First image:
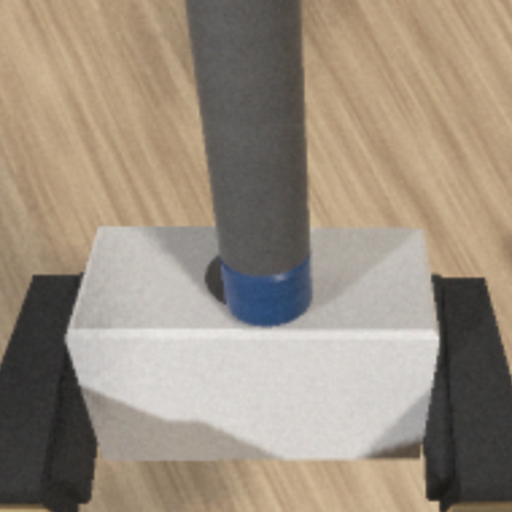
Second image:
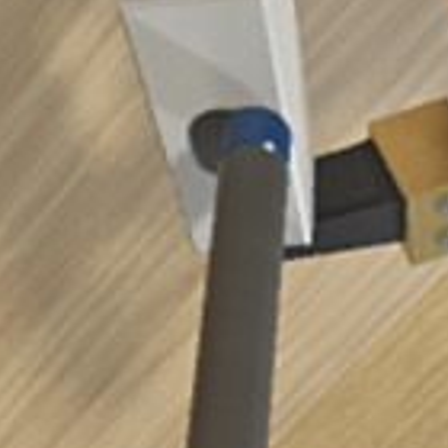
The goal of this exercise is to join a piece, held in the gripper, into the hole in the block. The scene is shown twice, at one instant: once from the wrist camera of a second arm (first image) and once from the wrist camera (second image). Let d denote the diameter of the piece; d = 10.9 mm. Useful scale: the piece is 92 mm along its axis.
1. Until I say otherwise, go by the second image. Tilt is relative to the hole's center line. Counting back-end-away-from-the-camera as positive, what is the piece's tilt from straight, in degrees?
2 degrees

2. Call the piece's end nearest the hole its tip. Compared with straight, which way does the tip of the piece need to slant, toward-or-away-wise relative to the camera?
Away from the camera

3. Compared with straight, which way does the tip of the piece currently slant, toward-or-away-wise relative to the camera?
Toward the camera

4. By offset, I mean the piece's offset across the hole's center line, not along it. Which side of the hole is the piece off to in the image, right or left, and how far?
Right, 4.9 mm

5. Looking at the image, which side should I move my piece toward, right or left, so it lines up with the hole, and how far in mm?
Left, 4.9 mm

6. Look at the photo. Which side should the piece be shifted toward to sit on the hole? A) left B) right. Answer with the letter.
A

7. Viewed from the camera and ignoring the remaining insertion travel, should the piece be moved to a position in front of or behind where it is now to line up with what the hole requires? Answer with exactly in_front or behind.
behind

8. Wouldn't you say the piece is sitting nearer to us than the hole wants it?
Yes

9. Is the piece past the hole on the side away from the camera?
No
